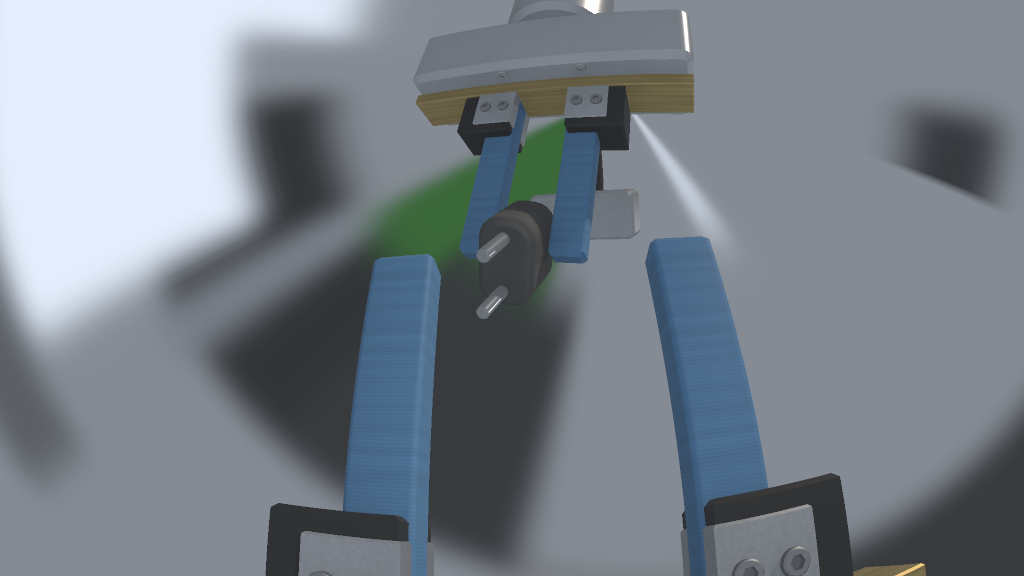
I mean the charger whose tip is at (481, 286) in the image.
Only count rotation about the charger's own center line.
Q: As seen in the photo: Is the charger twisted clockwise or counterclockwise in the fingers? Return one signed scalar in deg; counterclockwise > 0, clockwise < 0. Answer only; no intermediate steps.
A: -8
